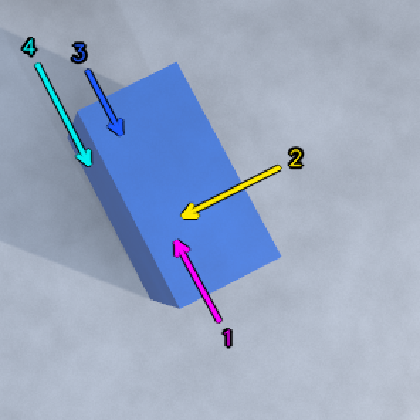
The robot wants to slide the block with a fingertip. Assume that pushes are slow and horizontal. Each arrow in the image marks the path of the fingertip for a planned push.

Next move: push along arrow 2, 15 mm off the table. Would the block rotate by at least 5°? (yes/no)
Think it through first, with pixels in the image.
The push goes from [278, 167] to [184, 215].
In the image, it goes mostly left.
The center of mass is at [162, 190]. Projected to the push's height, it's at [155, 194].
The push's line passes below the center of mass.
Pushing left, below the center of mass, turns it clockwise.
Answer: yes
